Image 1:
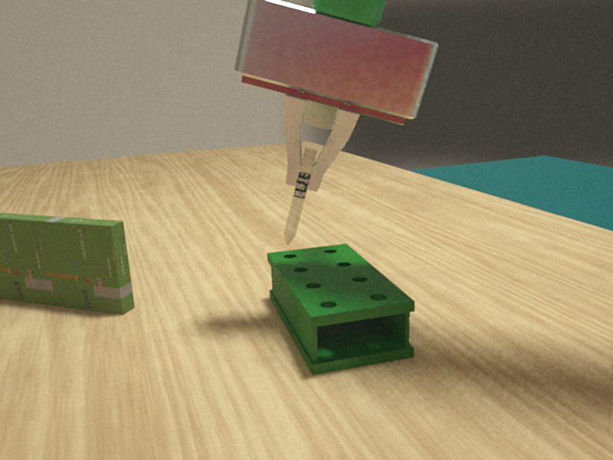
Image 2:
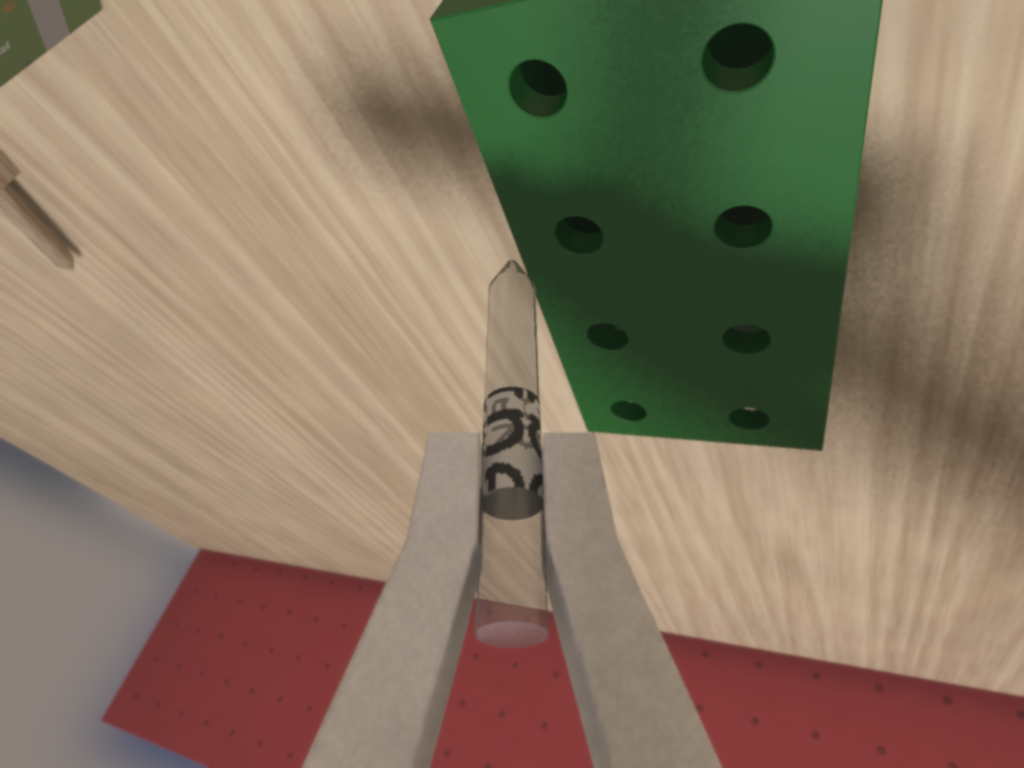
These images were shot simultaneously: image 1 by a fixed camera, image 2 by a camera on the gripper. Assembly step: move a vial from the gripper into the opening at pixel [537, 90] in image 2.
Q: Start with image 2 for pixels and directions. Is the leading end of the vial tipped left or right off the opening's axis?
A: Left

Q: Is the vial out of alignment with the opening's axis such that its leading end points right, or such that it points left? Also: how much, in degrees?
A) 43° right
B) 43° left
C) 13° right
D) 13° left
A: D

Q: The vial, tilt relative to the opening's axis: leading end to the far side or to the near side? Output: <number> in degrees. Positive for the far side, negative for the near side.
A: 13

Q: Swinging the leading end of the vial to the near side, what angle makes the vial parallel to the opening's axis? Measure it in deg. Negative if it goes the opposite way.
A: 13

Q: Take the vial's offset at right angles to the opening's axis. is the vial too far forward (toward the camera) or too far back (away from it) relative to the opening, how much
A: too far back, 25.5 mm

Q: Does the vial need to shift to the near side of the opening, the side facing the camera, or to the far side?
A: near

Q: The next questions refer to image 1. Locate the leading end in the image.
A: (287, 244)

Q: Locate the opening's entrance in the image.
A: (290, 256)

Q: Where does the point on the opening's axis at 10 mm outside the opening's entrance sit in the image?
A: (289, 244)

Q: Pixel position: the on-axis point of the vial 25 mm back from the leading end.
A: (294, 213)

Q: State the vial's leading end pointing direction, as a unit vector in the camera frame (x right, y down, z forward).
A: [-0.25, 0.96, 0.16]

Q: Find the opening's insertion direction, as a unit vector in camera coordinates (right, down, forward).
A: [0.04, 0.96, 0.29]

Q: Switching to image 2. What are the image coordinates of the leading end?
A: (511, 264)

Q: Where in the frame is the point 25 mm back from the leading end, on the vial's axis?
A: (511, 349)

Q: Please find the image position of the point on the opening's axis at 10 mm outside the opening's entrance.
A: (523, 120)

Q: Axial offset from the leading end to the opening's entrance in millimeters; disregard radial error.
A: 19.1 mm

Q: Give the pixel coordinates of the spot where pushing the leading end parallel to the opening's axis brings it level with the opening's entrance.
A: (535, 204)

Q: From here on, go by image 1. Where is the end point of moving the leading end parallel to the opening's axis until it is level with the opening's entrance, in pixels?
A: (288, 267)
